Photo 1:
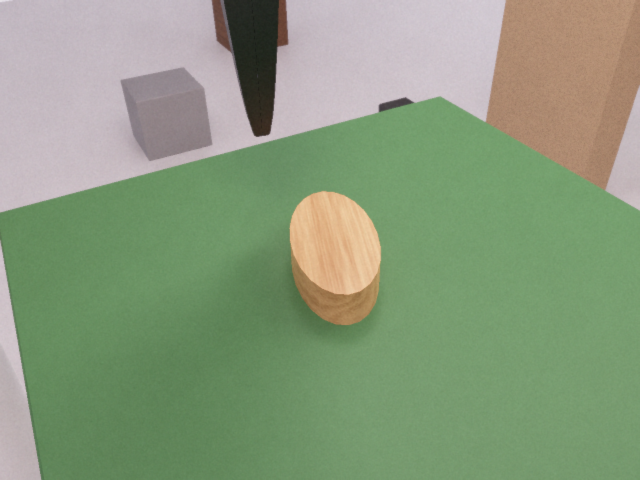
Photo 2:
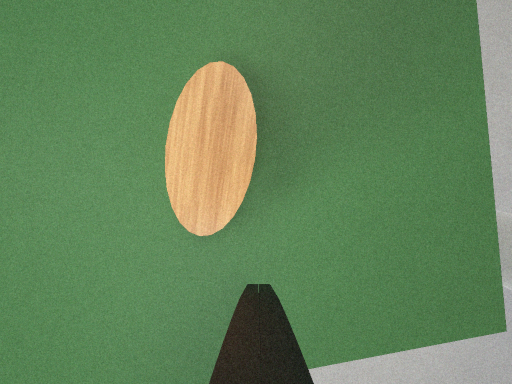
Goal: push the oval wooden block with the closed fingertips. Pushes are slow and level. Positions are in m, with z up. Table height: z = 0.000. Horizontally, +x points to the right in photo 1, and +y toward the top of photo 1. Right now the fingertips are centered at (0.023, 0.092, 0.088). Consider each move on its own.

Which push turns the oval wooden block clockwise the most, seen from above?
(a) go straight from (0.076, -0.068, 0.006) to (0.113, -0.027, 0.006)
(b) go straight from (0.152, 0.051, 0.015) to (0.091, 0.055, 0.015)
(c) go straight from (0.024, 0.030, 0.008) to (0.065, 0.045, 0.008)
(c)

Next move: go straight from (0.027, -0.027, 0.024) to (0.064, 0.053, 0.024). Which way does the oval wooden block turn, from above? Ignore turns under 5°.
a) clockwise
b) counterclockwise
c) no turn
a

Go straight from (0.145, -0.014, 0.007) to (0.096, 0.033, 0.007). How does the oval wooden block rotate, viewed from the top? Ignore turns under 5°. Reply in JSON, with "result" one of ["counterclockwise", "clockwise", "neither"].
{"result": "counterclockwise"}

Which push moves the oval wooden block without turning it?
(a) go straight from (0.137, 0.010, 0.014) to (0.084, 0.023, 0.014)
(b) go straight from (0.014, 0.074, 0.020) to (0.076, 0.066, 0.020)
(a)

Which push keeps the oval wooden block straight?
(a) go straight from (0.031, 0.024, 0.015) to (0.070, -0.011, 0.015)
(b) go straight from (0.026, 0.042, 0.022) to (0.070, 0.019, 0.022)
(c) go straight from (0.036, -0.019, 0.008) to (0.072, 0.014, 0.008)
(c)

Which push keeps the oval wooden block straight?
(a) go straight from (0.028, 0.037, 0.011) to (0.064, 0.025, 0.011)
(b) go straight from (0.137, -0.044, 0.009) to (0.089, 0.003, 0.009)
(a)
